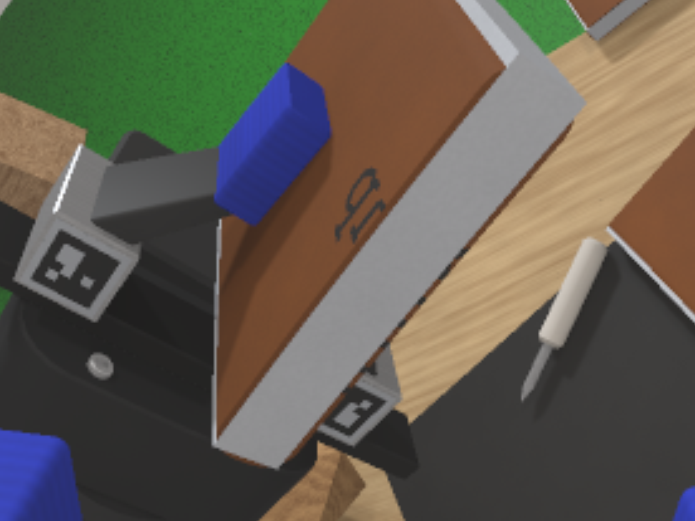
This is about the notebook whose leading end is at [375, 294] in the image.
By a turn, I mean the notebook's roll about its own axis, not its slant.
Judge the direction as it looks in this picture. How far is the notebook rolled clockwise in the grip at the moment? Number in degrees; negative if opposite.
-5
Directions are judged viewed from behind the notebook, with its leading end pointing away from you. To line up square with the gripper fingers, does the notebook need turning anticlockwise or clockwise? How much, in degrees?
Anticlockwise, 5°
